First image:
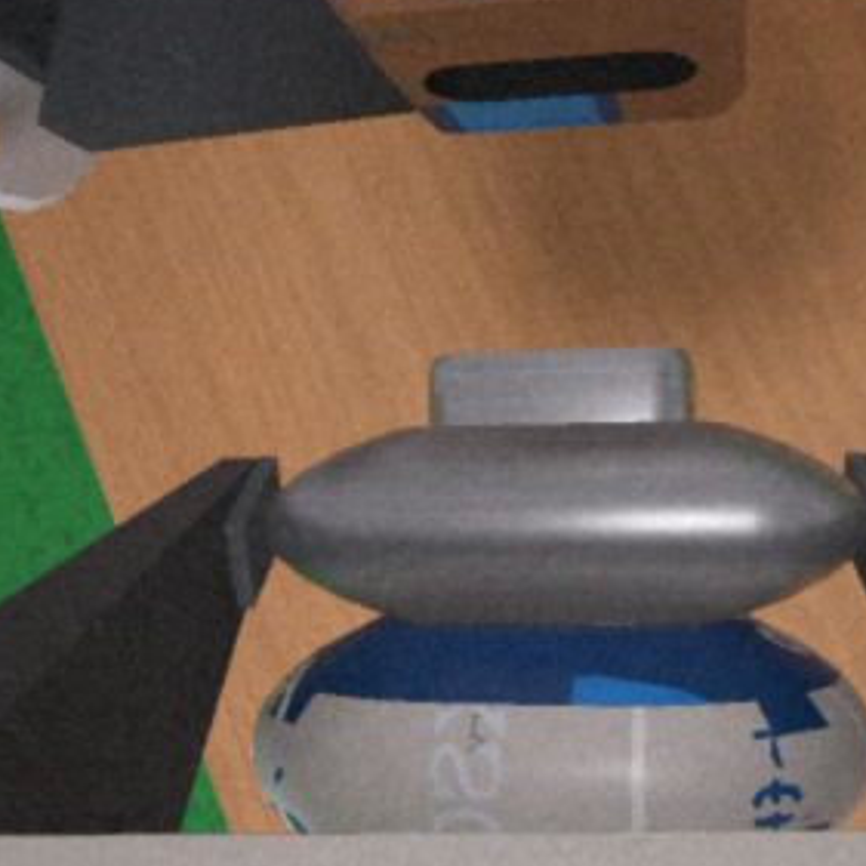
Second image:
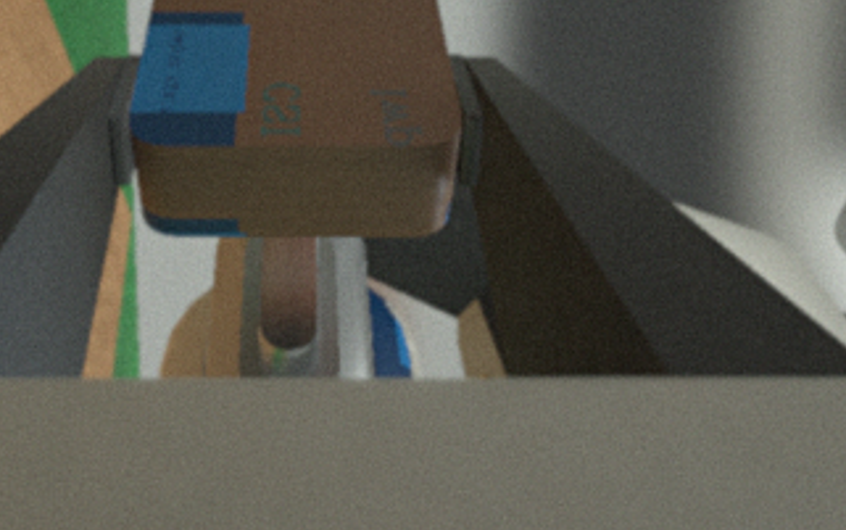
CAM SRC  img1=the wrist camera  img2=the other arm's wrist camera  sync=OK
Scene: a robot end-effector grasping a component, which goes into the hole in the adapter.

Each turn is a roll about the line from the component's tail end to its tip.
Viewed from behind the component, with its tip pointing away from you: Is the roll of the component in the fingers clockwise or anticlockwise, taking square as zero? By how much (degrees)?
9 degrees anticlockwise
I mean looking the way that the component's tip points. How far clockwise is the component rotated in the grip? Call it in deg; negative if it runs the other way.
-9
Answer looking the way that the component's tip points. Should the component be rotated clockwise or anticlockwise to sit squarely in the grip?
Clockwise
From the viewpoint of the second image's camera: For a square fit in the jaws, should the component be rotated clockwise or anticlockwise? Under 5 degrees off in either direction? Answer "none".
Anticlockwise
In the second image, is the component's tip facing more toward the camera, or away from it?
Toward
